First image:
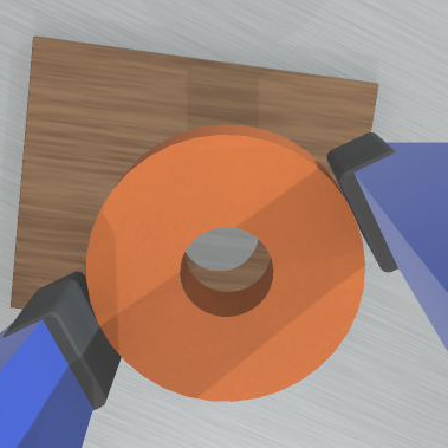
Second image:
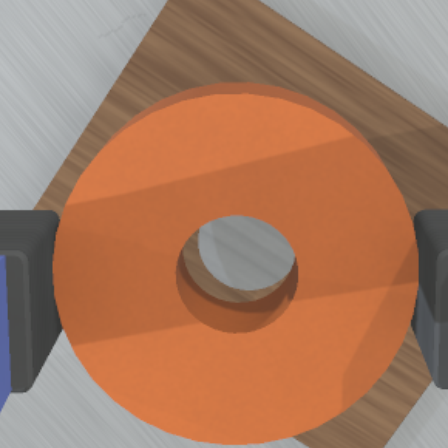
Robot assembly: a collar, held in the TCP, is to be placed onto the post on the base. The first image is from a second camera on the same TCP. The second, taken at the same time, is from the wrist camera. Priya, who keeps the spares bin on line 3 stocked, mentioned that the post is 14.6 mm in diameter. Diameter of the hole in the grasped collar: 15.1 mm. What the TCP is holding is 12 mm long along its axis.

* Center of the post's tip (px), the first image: (219, 233)
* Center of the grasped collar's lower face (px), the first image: (228, 251)
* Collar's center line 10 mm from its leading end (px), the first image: (227, 269)
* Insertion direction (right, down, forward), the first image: [-0.04, -0.19, 0.98]
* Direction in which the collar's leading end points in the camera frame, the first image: [-0.04, -0.19, 0.98]
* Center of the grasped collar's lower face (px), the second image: (239, 248)
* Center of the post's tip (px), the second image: (249, 241)
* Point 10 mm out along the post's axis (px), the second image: (248, 261)
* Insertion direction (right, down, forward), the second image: [-0.04, -0.19, 0.98]
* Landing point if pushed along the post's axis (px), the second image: (240, 231)
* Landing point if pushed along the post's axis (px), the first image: (228, 237)
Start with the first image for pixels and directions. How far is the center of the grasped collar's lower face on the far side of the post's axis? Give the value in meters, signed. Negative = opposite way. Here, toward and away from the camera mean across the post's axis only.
+0.0006
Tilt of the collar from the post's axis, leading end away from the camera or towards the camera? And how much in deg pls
0°
